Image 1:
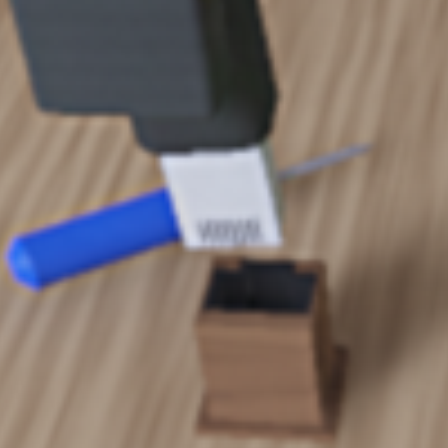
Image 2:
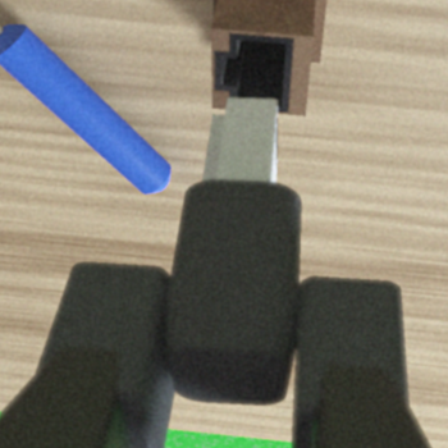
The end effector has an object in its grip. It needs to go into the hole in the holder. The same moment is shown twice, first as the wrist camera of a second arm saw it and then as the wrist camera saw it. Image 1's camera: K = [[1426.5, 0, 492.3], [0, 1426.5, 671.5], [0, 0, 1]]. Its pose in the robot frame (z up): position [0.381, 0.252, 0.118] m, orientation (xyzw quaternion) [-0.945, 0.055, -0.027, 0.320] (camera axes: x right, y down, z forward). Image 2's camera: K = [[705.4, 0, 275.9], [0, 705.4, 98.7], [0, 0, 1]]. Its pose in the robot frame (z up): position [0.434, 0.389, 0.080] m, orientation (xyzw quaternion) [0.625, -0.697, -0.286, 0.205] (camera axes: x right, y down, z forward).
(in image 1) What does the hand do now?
Swing the object's tail end 5° right, pivoting on its tip. Roll it 2° clockwise, as seen from its tail end. Move the object 1.8 mm right and 0.5 mm to the near side. Then push it straight in.
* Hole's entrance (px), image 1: (260, 291)
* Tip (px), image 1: (237, 230)
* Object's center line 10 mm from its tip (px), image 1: (219, 159)
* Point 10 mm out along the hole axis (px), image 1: (251, 225)
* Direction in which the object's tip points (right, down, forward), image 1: [0.07, 0.59, 0.80]
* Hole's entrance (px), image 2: (260, 74)
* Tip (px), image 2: (253, 126)
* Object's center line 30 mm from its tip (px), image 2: (233, 332)
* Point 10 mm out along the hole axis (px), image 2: (253, 120)
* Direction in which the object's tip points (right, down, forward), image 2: [0.05, -0.72, 0.69]
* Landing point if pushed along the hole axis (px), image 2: (259, 84)
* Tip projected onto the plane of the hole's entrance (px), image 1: (246, 290)
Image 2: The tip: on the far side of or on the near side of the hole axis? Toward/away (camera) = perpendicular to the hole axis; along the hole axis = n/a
Far side
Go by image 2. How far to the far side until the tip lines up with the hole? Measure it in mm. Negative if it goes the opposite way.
-1.9
